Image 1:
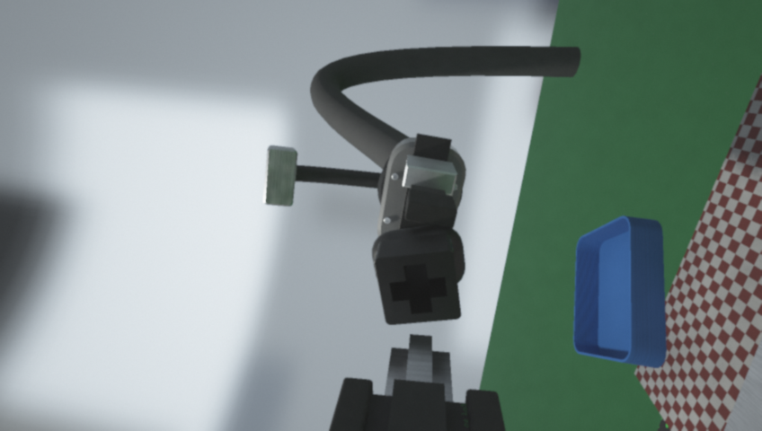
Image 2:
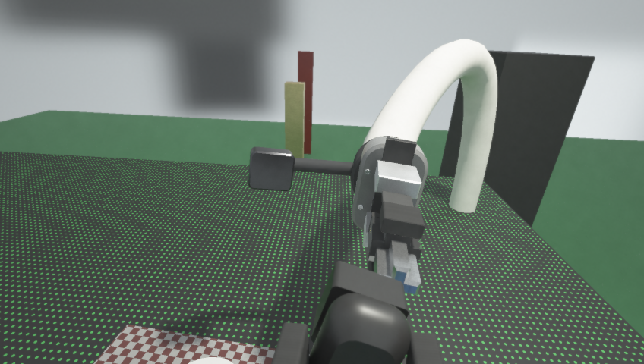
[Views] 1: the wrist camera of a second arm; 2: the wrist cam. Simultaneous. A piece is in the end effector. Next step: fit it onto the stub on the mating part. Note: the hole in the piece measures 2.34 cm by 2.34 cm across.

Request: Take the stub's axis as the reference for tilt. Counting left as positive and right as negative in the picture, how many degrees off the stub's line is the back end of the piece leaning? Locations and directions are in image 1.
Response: 1.9°

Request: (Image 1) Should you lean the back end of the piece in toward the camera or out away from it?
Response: toward

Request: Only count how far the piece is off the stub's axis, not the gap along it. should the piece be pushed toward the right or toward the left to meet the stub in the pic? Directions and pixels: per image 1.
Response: toward the right

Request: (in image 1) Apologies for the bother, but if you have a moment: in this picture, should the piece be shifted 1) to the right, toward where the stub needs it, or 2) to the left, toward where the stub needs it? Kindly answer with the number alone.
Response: 1

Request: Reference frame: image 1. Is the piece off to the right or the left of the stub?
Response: It's off to the left.

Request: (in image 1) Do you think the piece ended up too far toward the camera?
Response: Yes

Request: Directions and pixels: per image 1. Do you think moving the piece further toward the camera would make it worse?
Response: Yes
